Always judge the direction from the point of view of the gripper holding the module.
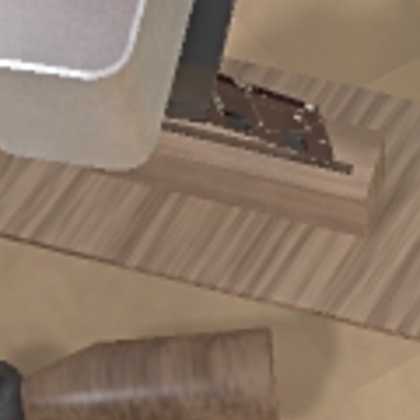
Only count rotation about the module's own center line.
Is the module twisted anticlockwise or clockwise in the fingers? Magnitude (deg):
clockwise, 11°
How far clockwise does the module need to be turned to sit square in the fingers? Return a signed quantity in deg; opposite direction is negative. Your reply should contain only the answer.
-11
